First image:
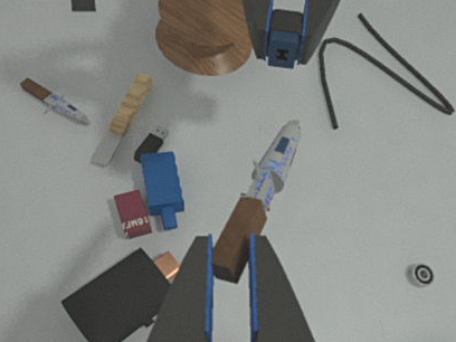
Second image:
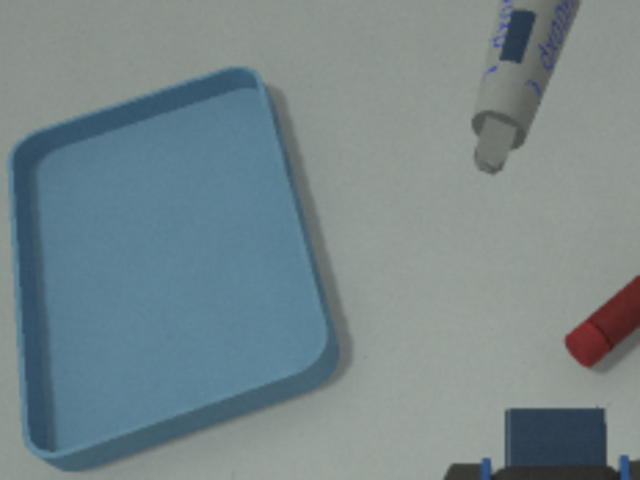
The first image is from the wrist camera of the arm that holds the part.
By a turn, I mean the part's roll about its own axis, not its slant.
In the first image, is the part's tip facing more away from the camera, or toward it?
away

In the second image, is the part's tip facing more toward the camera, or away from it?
toward

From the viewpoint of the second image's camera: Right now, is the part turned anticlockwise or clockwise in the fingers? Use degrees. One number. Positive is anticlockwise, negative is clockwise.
-17
